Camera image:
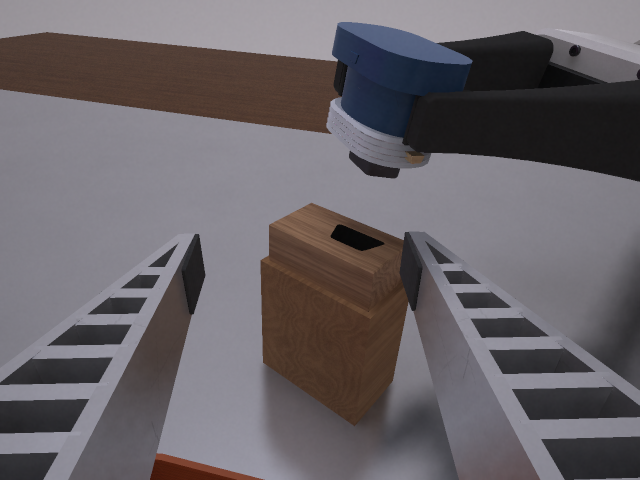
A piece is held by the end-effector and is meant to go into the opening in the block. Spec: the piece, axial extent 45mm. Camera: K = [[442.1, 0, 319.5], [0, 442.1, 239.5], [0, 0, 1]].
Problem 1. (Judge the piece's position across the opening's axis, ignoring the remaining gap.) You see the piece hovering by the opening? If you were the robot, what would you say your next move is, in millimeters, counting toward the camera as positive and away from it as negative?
+4.5 mm
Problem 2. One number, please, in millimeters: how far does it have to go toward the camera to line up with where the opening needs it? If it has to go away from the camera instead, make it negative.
+4.5 mm
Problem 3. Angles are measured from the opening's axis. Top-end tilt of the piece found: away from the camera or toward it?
The top end is tilted 2° toward the camera.
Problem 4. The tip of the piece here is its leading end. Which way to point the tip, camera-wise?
Toward the camera.
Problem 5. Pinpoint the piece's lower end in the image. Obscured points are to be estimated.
(369, 165)
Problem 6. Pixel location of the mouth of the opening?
(353, 238)
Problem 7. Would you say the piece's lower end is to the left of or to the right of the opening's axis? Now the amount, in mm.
Right, 3.1 mm
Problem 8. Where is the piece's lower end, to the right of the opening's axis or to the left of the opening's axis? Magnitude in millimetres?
Right, 3.1 mm
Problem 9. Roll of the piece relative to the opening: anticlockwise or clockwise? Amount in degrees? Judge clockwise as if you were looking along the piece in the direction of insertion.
Clockwise, 26°
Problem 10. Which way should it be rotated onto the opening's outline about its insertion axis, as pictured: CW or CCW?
CCW
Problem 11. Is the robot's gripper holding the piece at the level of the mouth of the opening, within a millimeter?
No
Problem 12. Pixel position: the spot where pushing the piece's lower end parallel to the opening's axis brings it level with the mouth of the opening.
(361, 233)
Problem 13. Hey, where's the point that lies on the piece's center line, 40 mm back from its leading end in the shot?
(397, 56)
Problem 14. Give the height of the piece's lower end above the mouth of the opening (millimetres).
30.3 mm
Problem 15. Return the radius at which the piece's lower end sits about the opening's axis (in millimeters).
5.4 mm
